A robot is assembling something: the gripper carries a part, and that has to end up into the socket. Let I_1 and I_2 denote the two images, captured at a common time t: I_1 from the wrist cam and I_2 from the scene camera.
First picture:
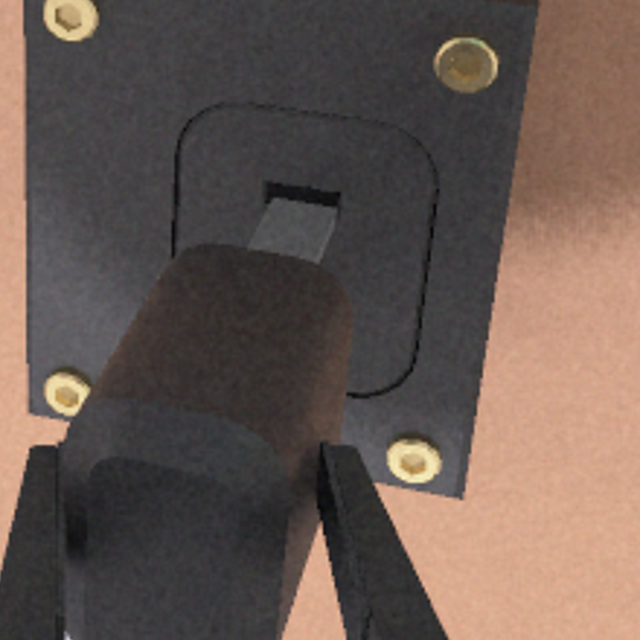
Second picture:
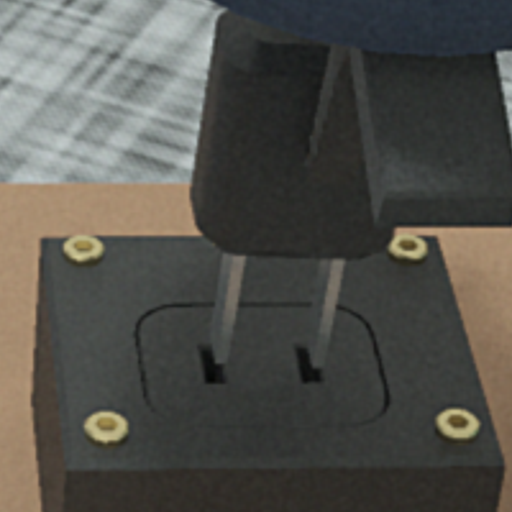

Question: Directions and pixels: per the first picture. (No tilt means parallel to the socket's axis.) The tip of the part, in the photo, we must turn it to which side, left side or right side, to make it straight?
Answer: left
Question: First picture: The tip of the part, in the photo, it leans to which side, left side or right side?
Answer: right
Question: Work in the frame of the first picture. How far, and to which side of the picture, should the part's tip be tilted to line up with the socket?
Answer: 2.5° to the left
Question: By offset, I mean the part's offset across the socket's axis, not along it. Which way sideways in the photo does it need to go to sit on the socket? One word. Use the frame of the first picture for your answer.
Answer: left
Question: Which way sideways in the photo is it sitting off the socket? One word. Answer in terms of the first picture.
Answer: right
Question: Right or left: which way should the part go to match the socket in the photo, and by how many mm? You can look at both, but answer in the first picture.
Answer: Left, 0.6 mm
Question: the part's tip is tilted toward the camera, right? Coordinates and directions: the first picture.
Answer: no
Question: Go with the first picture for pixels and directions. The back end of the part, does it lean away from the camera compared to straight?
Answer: No
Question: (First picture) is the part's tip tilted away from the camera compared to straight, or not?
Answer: yes
